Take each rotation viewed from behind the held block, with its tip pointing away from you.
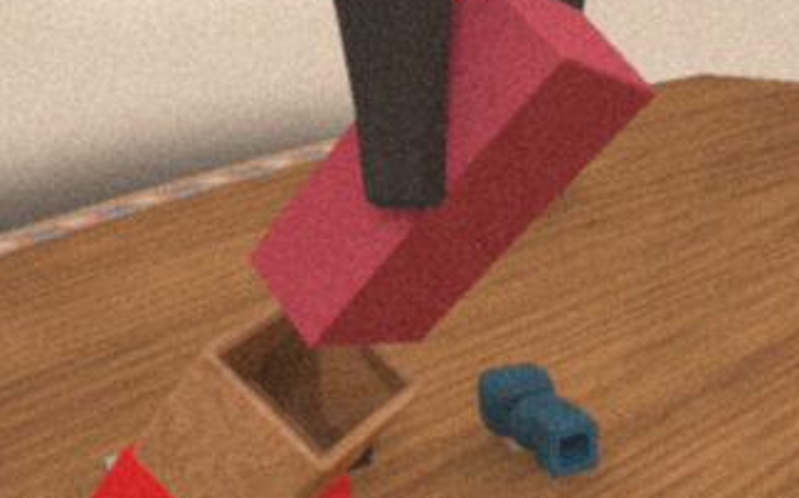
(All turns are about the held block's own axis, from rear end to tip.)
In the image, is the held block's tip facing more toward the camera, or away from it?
Away
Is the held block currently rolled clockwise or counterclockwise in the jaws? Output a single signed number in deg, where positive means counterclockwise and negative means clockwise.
-8
